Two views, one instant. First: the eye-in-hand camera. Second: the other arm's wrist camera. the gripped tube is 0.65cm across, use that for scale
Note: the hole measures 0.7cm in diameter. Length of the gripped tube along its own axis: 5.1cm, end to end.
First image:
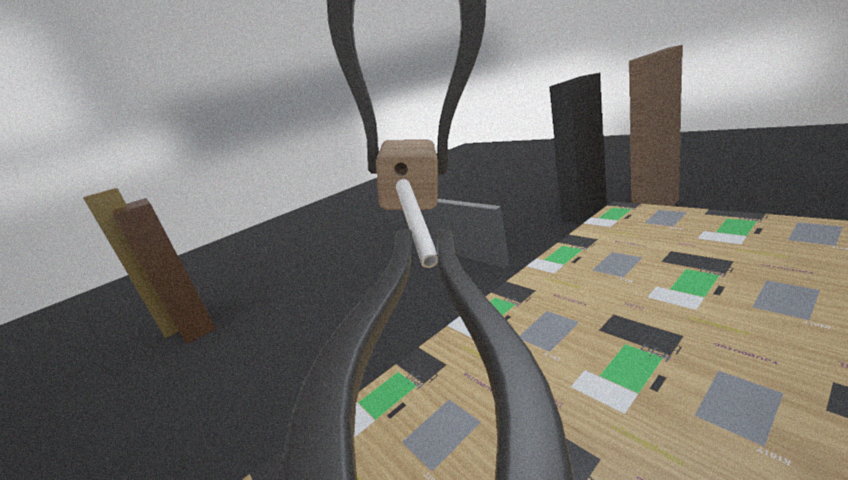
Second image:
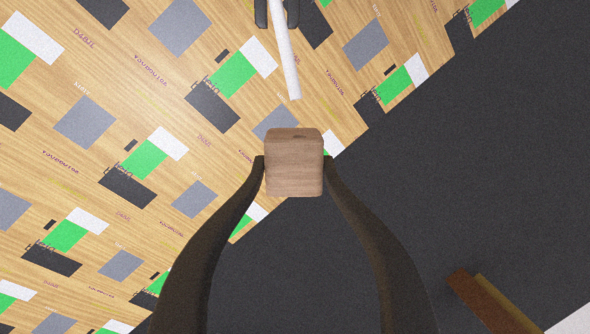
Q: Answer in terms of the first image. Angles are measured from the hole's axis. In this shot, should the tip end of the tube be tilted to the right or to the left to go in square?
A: It should be tilted to the right.

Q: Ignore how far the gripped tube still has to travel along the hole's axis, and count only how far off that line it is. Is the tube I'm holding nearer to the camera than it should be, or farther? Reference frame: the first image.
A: It's farther than it should be.

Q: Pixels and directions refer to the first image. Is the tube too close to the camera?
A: No.

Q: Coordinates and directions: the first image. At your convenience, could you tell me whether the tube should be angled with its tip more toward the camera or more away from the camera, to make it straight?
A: Away

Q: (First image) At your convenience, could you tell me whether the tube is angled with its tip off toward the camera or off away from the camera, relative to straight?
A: Toward

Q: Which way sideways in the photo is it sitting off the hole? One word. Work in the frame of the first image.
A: right

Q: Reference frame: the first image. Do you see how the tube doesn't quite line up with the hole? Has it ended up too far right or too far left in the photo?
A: It's ended up too far right.
